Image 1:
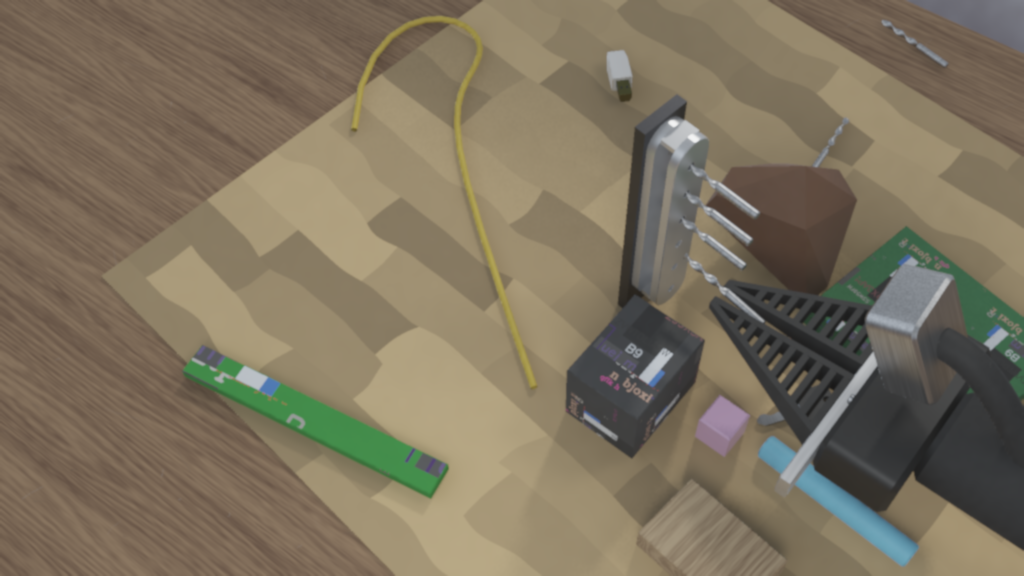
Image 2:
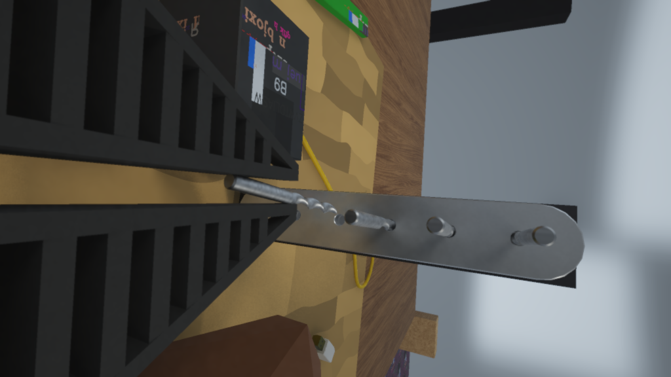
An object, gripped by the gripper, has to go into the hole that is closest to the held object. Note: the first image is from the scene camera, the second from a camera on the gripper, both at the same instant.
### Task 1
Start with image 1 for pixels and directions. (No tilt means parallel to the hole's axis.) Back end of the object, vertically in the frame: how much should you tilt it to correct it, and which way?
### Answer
3°, up

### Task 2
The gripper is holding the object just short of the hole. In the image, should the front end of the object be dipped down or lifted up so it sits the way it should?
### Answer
down

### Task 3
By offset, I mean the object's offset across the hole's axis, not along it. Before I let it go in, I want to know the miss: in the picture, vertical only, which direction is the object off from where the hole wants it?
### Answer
Down

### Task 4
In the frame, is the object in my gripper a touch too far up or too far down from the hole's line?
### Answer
down

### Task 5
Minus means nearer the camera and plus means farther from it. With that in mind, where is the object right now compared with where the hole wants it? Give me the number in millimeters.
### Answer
-2 mm

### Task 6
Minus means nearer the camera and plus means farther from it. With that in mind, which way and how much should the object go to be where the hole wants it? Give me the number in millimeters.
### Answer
+2 mm
